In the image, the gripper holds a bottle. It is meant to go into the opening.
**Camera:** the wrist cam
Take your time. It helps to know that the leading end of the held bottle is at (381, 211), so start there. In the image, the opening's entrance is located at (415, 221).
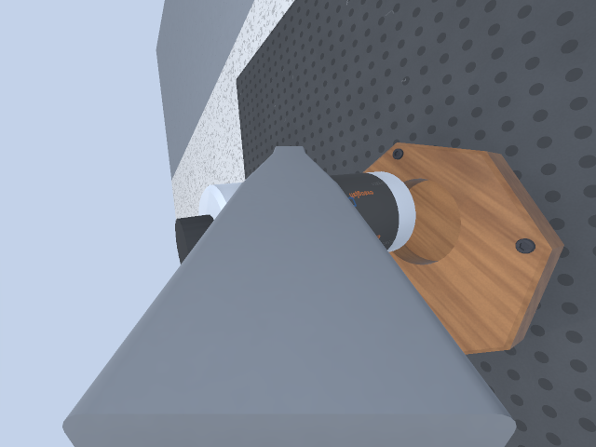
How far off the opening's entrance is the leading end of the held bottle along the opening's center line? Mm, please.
12 mm

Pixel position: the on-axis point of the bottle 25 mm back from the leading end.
(349, 217)

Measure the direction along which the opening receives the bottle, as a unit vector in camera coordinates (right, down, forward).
[0.83, -0.05, 0.55]

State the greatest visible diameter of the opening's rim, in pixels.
86

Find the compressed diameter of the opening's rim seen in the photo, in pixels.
80

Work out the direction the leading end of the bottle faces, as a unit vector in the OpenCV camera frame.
[0.85, -0.14, 0.50]

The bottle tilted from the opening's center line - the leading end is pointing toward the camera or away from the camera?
Toward

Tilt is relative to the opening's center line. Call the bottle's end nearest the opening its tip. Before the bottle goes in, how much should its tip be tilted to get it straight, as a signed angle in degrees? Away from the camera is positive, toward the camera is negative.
+3°

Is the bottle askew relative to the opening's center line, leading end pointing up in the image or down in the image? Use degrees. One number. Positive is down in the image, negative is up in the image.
-5

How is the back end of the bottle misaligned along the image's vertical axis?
Tilted down

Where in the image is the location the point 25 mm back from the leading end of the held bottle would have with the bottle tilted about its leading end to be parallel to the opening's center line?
(351, 213)

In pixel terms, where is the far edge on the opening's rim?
(380, 223)

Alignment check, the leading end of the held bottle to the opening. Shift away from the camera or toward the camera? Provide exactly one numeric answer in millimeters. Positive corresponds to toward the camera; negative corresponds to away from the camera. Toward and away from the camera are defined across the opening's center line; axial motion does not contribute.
12

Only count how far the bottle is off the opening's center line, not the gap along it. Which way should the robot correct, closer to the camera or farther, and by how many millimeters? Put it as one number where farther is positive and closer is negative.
-12 mm

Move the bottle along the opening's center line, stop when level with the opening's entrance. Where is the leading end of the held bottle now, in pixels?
(395, 211)
